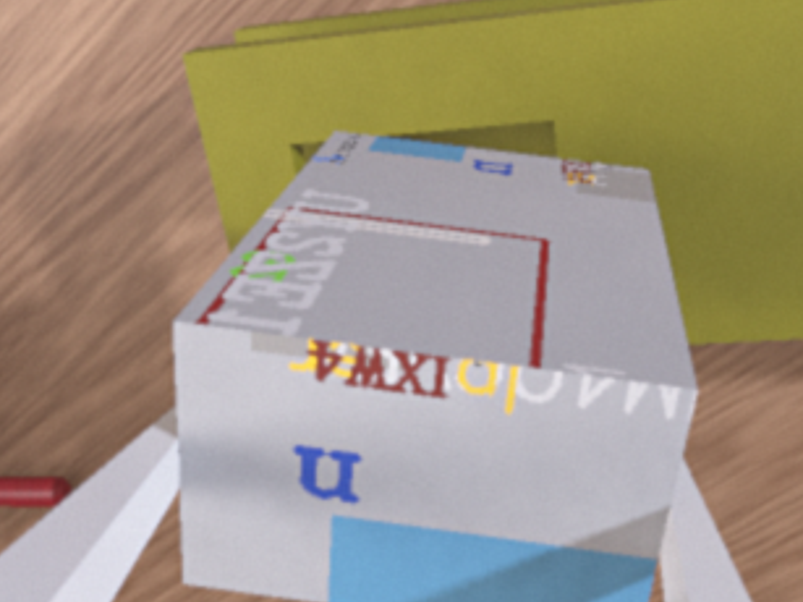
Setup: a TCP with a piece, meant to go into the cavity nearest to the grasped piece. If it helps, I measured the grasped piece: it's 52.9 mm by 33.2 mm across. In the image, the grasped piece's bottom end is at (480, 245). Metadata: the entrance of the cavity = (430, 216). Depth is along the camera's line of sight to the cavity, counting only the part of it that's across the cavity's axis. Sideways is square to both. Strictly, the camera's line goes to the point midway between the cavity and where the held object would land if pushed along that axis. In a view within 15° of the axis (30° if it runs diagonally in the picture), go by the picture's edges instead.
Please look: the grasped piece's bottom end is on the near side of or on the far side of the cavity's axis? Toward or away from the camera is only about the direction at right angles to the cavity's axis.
Near side
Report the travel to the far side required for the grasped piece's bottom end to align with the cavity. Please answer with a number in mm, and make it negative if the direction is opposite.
11
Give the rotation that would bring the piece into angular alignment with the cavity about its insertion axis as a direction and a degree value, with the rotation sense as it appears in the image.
anticlockwise 13.0 deg
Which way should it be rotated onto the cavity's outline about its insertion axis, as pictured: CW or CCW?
CCW
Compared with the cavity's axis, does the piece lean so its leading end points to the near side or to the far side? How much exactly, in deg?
Far side, 2.2 degrees
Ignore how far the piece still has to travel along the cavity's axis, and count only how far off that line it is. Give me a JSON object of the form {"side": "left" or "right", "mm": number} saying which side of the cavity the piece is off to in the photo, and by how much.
{"side": "right", "mm": 11}
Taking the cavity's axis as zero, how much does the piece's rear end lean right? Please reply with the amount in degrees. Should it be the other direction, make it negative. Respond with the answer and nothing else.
3.3
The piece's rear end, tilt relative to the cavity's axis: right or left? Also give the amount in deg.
Right, 3.3 degrees
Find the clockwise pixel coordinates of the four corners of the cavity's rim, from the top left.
(289, 144), (554, 120), (568, 286), (321, 301)
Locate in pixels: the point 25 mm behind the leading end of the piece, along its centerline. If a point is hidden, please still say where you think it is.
(467, 298)
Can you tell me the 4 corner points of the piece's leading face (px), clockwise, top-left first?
(335, 131), (648, 170), (615, 350), (328, 313)
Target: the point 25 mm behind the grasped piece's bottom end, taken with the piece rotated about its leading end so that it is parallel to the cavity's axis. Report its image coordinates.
(456, 298)
